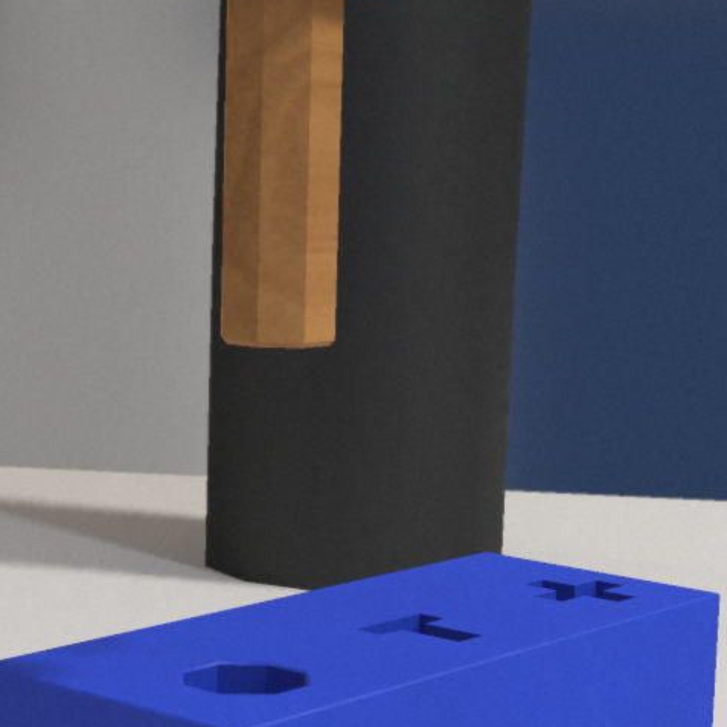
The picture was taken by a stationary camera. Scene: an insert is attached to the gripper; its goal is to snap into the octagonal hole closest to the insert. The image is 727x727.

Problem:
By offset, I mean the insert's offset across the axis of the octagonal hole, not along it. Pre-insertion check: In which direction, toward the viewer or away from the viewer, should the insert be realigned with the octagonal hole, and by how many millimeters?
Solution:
Away from the viewer, 2.8 mm
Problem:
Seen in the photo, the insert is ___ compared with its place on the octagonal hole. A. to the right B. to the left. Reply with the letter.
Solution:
A
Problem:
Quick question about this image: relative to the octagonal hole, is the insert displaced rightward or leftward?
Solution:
It's displaced rightward.
